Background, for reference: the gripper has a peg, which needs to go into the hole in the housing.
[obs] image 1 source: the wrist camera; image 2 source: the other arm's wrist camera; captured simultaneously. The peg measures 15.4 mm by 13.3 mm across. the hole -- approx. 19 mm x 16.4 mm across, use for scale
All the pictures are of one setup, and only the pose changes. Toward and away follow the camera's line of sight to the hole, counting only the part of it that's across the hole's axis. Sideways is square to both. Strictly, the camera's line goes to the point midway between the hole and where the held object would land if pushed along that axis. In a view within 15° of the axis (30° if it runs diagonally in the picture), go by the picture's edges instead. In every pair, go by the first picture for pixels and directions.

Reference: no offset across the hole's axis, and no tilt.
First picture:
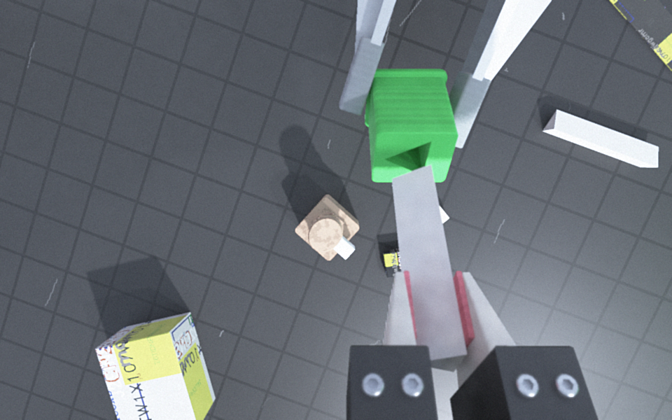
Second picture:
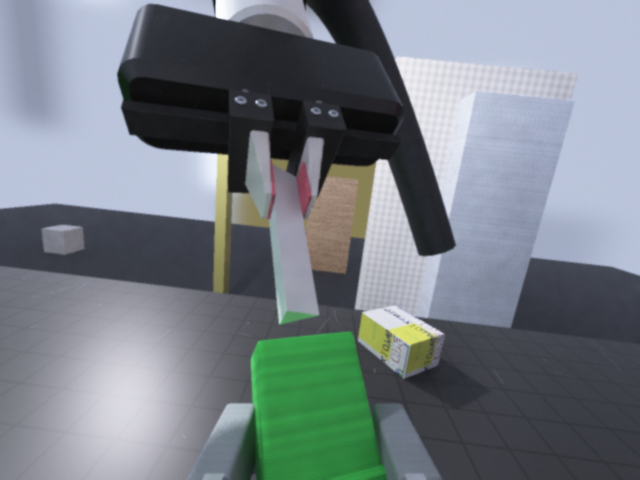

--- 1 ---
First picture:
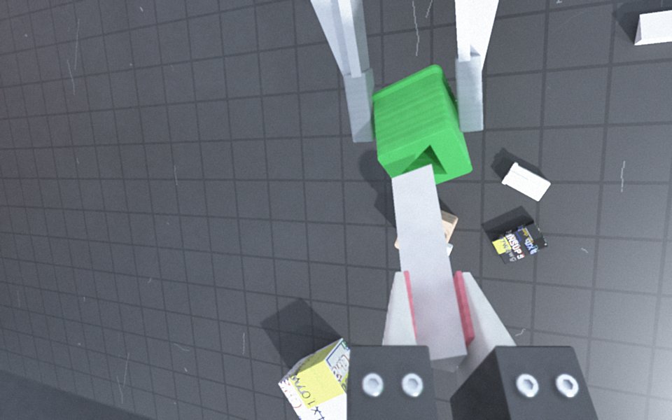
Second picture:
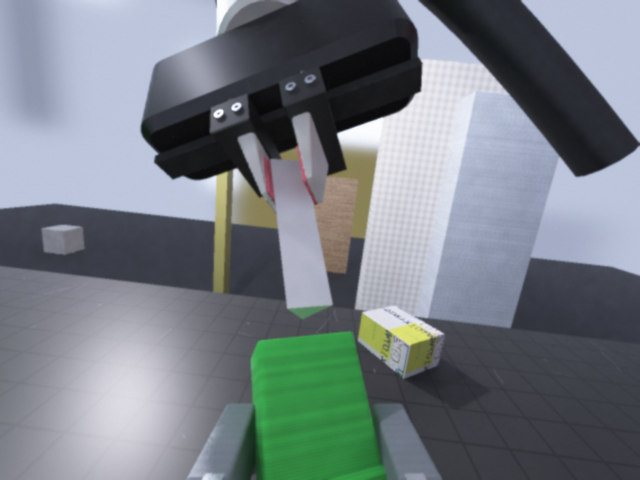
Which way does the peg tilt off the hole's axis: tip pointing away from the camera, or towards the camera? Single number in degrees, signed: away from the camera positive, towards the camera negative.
0
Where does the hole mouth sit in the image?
(425, 164)

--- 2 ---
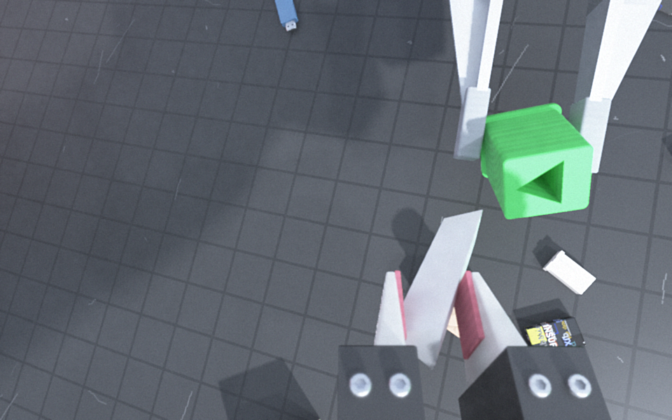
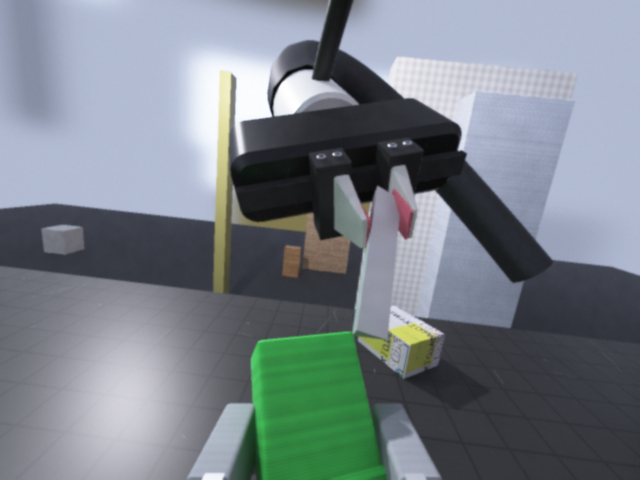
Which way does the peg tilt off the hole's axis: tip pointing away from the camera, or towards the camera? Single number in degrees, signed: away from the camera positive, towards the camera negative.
16
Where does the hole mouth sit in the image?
(546, 185)

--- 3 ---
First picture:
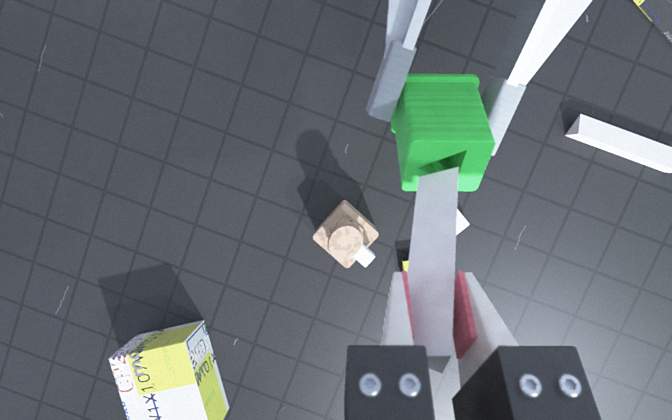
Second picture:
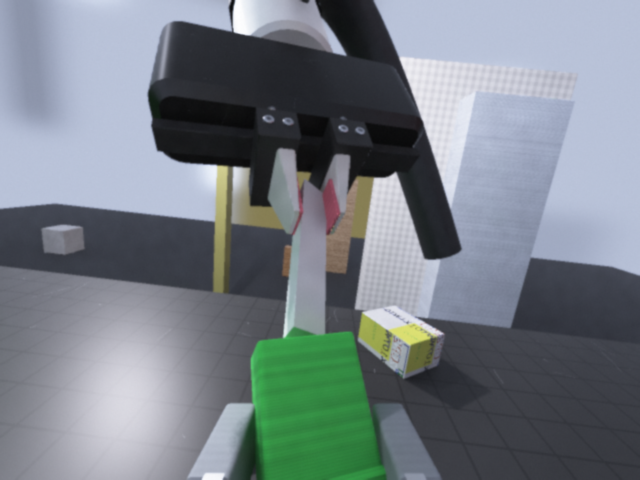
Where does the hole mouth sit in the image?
(446, 168)
